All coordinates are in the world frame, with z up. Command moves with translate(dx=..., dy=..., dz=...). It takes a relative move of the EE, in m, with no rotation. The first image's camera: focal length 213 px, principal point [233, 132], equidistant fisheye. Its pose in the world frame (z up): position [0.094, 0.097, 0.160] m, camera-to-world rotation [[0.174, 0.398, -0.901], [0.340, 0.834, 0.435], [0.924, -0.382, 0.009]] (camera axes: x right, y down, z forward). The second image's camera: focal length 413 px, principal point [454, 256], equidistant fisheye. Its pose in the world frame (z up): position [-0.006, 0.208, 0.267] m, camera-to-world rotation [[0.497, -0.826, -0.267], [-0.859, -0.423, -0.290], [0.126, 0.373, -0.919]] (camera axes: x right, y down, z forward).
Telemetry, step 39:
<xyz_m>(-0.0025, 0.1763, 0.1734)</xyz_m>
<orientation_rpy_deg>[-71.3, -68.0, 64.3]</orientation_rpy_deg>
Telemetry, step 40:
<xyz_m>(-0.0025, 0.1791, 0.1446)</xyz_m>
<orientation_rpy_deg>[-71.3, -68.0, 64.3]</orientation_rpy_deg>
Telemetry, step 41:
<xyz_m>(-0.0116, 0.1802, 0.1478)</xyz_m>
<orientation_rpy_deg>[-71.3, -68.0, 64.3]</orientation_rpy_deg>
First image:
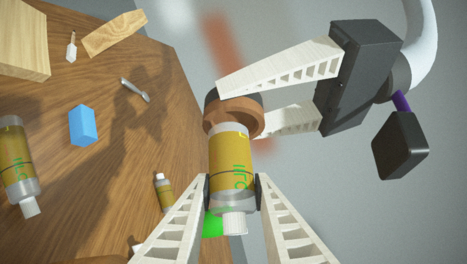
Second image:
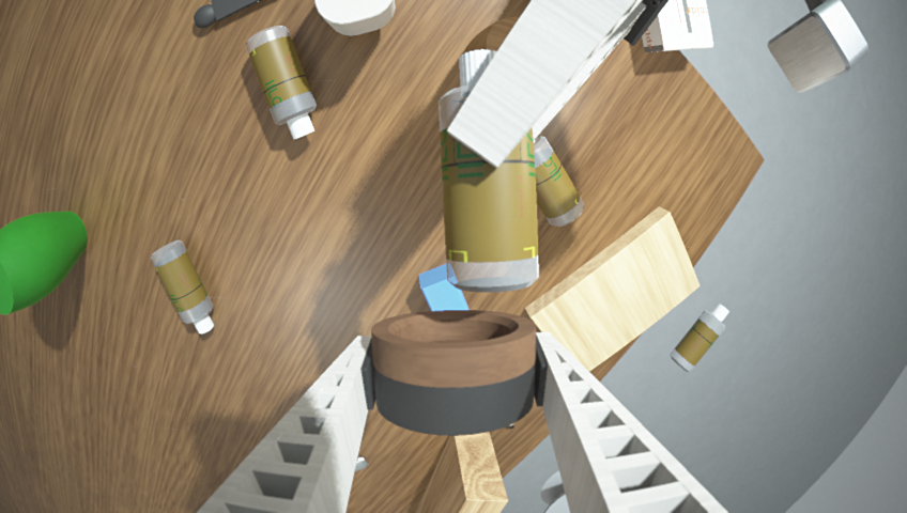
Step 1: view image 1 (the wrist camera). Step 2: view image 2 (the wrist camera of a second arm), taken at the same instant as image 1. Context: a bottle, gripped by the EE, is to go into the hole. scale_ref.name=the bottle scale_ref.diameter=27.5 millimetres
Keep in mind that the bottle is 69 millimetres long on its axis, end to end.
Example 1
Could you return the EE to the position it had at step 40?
translate(dx=0.0091, dy=-0.0011, dz=-0.0032)
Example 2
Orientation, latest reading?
[-71.3, -68.0, 64.3]
